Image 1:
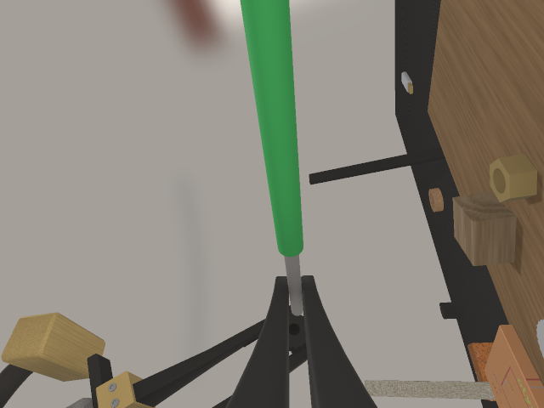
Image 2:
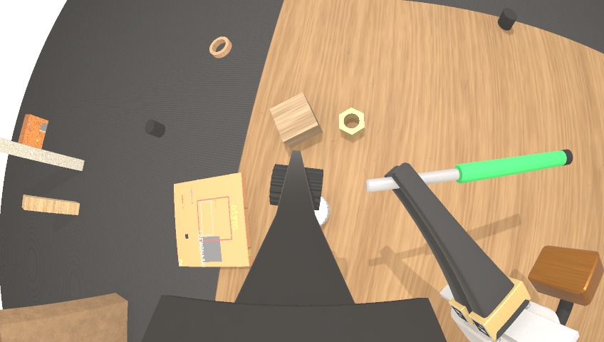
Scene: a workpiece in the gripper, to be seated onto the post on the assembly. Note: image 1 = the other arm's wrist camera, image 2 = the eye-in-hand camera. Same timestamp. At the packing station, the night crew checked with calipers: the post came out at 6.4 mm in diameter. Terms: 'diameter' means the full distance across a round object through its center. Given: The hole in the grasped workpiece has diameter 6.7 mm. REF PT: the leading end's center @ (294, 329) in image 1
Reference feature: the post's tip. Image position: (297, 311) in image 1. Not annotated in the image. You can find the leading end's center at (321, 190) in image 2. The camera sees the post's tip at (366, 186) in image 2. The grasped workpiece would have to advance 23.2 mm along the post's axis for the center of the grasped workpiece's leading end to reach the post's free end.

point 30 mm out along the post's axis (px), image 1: (299, 335)
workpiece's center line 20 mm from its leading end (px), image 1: (295, 335)
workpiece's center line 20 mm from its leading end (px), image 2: (280, 185)
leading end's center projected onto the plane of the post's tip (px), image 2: (367, 184)
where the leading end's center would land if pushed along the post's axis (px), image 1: (291, 310)

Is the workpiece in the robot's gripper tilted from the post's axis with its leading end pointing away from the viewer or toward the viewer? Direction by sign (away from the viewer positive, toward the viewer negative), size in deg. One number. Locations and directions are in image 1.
-13

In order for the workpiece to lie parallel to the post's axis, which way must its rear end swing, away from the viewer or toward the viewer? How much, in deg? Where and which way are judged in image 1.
toward, 13 degrees

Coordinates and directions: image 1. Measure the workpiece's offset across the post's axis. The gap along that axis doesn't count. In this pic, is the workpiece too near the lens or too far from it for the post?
Too far

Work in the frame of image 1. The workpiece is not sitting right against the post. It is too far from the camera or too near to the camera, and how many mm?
Too far from the camera, by 0.8 mm.

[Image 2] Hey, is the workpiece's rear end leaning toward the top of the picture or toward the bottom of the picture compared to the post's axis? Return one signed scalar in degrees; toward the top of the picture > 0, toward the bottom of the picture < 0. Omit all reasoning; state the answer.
13

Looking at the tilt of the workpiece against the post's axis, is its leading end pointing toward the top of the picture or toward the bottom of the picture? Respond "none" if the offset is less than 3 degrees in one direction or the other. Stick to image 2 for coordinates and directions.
down
